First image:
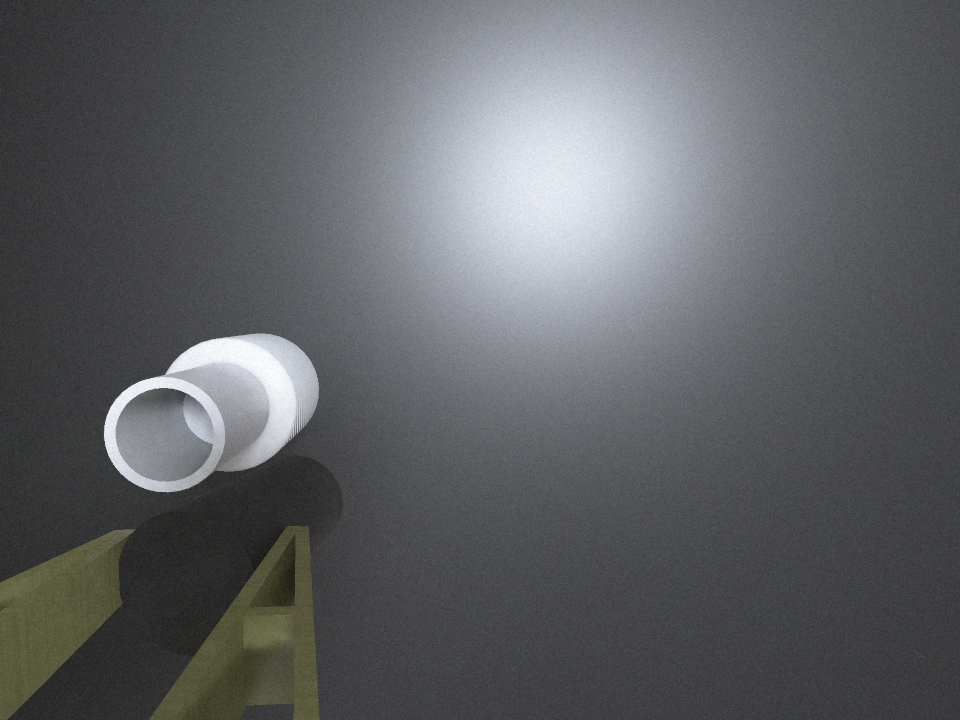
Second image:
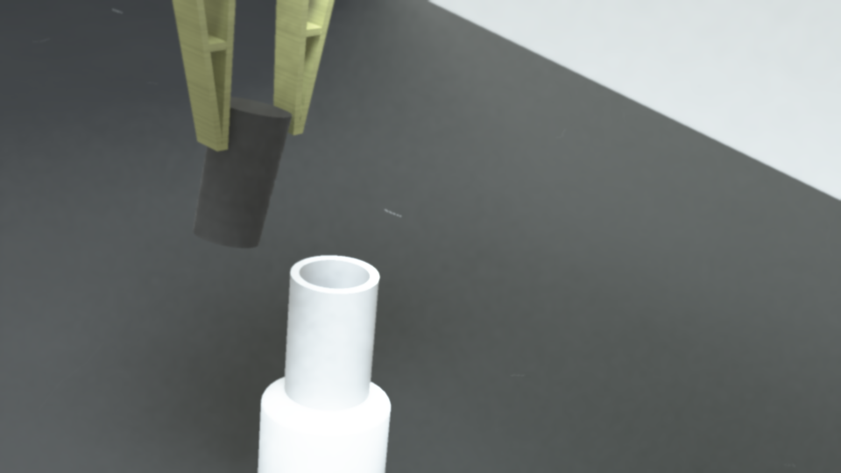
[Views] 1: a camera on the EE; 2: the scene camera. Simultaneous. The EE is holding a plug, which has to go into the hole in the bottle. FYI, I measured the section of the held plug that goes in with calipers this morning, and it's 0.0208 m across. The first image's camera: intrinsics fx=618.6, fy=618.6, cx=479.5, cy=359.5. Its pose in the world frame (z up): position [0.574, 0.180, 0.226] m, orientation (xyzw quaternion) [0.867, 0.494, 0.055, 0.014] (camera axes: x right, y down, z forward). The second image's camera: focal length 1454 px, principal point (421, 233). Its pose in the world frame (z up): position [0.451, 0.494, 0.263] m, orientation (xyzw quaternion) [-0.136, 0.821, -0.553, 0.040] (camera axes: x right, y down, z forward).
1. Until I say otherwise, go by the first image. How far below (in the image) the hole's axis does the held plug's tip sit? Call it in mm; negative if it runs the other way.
11.3
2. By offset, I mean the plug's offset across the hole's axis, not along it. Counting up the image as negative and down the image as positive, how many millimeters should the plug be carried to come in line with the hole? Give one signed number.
-11.3 mm
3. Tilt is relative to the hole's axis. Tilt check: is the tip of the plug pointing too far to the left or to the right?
right
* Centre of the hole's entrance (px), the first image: (165, 435)
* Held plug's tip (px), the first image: (298, 500)
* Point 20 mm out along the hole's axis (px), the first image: (121, 455)
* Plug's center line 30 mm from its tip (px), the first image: (218, 560)
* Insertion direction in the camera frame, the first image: [-0.08, -0.08, 0.99]
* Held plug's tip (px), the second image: (226, 237)
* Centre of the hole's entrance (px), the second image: (334, 274)
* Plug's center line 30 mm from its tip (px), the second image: (247, 136)
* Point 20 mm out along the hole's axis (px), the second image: (339, 212)
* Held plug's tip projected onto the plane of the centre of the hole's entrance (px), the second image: (224, 286)
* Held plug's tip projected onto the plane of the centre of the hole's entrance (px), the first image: (312, 480)
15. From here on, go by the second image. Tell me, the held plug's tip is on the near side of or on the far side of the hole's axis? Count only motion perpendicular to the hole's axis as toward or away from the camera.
Near side
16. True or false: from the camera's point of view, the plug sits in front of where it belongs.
True
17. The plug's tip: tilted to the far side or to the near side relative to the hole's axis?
Near side
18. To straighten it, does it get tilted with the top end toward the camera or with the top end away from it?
Top toward
